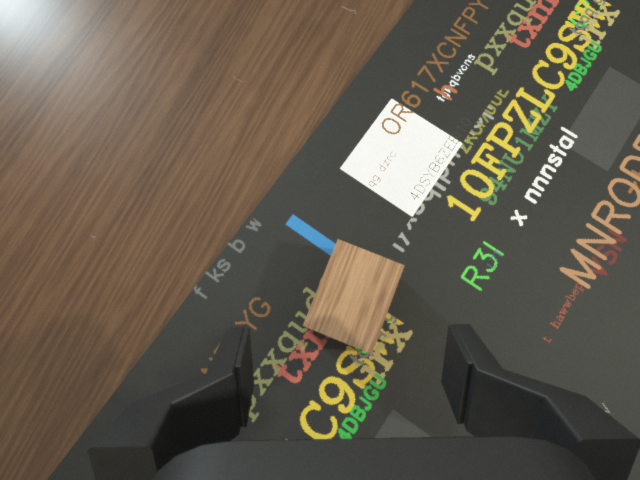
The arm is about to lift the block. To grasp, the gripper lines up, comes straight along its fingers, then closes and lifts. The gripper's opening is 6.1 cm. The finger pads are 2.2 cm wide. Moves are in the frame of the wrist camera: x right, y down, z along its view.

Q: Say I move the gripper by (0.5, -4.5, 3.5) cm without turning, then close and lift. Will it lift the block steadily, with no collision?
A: No.

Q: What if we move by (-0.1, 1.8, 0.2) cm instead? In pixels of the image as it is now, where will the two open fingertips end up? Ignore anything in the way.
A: (251, 411) and (440, 408)
